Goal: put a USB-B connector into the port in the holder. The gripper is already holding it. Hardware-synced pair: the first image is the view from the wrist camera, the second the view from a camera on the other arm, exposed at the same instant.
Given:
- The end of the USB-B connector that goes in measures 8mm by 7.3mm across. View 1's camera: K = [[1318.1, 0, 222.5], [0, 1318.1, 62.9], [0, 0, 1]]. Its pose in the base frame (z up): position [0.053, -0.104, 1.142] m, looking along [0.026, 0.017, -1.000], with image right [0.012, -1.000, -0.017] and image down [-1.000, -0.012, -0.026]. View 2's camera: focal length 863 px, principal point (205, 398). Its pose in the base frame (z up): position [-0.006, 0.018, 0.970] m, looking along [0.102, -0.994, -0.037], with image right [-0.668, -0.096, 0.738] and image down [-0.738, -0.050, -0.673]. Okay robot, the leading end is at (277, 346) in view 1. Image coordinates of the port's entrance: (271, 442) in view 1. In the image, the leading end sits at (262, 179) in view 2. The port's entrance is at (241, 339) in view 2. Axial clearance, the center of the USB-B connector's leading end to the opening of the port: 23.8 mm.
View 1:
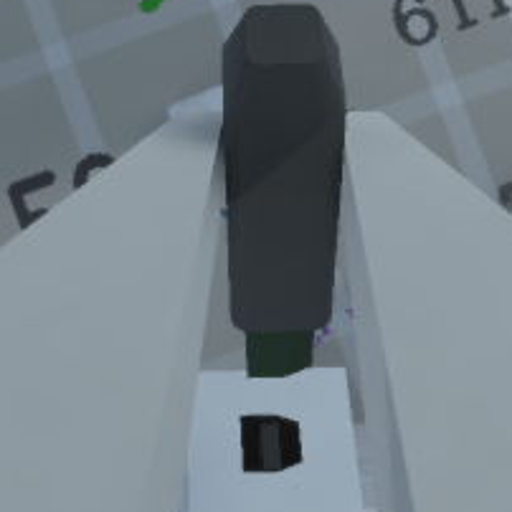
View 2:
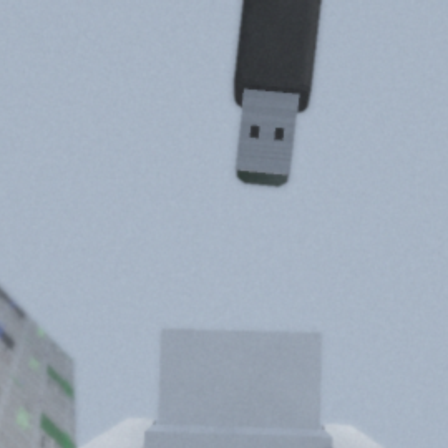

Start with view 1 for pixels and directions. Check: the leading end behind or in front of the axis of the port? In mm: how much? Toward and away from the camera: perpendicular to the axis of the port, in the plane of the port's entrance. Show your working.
View 1: leading end at (277, 346), port at (271, 442)
View 2: leading end at (262, 179), port at (241, 339)
Let g be the gap along the axis, d the offset away from view 1's camera, and s the offset to the right in view 1
s ≈ 0.3 mm
In view 1 it looks 10.4 mm out along the axis: 0.52 g + 0.85 d = 10.4
In view 2 it looks 23.6 mm out along the axis: 0.99 g - 0.01 d - 0.12 s = 23.6
Solving: g = 23.9 mm, d = -2.4 mm
Answer: in front, 2.4 mm

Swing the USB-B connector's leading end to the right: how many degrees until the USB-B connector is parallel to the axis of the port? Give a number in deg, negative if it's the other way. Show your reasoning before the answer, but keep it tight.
Leading end at (277, 346)
50 mm back along its center line: (283, 38)
If it were straight, that would be at (292, 4)
The difference has a component of 7.3 px to the left
At about 11.7 px/mm, that's 7.3 / 11.7 = 0.6 mm
Its back end leans asin(0.6 / 50) = 1° that way, so its leading end points to the right
Answer: -1

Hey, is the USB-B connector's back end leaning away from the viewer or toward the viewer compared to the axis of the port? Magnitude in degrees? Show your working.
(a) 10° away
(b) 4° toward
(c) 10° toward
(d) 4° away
If it were straight, the USB-B connector would be seen about 35° from end-on
It's seen about 31° from end-on
Its back end leans 35 - 31 = 4° toward the viewer, so its leading end points away from the viewer
Answer: b
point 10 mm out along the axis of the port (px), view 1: (272, 397)
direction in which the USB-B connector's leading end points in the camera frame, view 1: [0.02, 0.68, 0.73]
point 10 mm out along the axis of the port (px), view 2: (243, 271)
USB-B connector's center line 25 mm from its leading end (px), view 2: (281, 12)
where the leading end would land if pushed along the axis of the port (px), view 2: (257, 339)
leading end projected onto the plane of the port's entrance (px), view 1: (273, 459)

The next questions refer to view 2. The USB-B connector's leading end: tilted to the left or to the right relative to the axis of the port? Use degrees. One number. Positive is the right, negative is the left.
-5

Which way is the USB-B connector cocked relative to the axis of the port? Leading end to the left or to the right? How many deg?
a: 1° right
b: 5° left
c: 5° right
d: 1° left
b
